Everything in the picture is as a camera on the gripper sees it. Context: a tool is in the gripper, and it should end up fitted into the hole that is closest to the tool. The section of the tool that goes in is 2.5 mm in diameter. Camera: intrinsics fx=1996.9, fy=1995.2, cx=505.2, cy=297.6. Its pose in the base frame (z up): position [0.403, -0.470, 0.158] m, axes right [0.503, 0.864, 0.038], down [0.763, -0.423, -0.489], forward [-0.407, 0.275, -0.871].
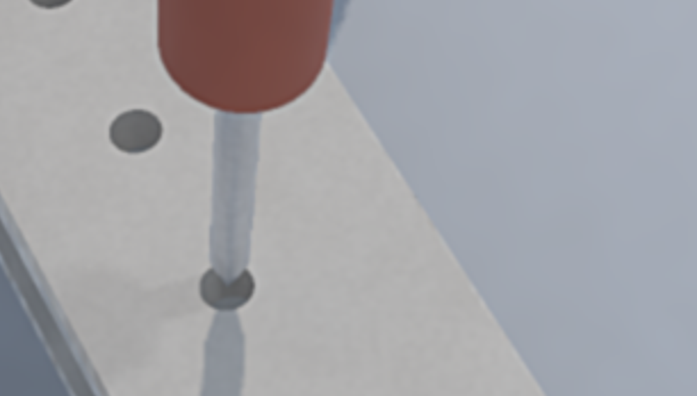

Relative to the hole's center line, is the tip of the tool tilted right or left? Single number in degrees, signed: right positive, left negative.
-5

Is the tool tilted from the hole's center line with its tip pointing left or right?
left

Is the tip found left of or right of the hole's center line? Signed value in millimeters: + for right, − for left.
0.1

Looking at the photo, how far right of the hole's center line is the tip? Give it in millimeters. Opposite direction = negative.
0.1

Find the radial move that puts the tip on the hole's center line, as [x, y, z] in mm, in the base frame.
[0.1, -0.1, 0.0]

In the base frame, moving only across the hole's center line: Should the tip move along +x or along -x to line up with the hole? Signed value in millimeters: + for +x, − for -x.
0.1

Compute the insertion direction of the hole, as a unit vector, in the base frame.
[0.00, 0.00, -1.00]

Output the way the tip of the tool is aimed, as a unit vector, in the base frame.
[-0.13, -0.06, -0.99]

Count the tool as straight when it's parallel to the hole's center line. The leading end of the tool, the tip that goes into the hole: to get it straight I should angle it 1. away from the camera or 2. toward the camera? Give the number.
2

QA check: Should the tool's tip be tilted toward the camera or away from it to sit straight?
The tip should be tilted 6° toward the camera.

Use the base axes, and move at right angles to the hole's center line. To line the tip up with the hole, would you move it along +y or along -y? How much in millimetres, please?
-y, 0.1 mm
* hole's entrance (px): [226, 286]
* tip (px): [227, 282]
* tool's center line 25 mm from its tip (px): [240, 84]
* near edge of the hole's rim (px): [230, 310]
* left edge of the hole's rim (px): [199, 291]
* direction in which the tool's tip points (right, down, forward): [-0.15, 0.41, 0.90]
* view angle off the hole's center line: 30 deg
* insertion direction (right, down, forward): [-0.04, 0.49, 0.87]
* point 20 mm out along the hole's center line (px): [196, 107]
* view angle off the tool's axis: 25 deg

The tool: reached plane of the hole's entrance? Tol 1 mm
yes
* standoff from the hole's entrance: 0.2 mm
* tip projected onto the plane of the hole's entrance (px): [228, 284]
